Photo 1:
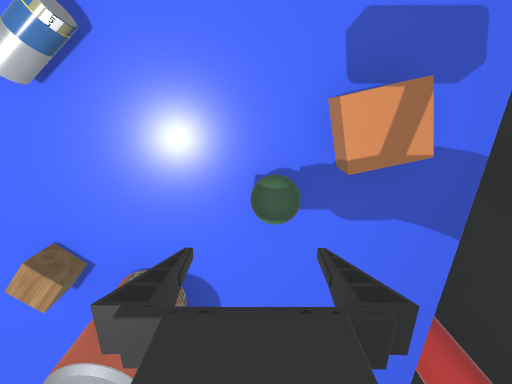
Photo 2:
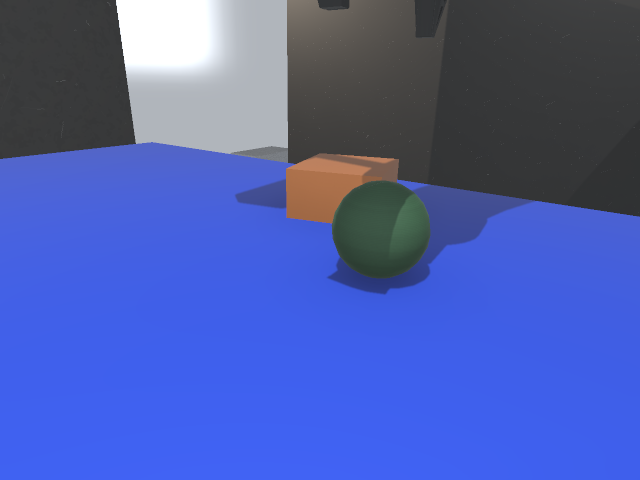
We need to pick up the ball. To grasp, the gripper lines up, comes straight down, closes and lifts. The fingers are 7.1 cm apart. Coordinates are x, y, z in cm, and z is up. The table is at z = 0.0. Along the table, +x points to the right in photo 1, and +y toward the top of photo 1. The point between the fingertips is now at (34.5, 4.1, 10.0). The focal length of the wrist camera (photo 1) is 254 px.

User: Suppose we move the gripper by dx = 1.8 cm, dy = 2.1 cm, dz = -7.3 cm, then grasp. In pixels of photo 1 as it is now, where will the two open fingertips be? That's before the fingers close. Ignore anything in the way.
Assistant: (234, 182) and (321, 182)

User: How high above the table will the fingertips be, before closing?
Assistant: 2.8 cm

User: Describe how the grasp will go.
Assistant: It slips out as the fingers close.

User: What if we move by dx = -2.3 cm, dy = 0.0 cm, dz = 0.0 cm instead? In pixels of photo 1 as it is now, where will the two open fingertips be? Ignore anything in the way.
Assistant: (152, 252) and (276, 252)

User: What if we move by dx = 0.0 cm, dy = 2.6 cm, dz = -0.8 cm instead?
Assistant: (193, 205) and (317, 206)

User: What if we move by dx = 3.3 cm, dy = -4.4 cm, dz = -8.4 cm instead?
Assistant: (252, 245) and (328, 246)

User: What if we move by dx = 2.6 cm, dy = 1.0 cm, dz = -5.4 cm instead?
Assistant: (242, 203) and (335, 204)

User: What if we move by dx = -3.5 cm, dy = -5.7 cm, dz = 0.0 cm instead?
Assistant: (145, 330) and (255, 330)

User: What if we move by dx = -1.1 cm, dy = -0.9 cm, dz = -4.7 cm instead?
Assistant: (193, 229) and (287, 230)

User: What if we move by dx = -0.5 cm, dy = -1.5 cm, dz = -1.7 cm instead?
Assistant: (193, 259) and (302, 260)
